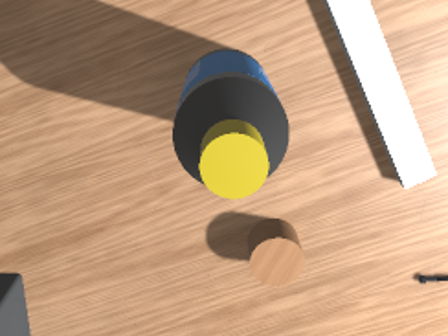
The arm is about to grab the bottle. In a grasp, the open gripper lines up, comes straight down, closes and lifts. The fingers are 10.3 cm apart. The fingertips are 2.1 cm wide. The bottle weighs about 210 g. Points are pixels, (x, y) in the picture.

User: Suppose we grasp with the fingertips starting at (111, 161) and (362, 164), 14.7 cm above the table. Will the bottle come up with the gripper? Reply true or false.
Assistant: true
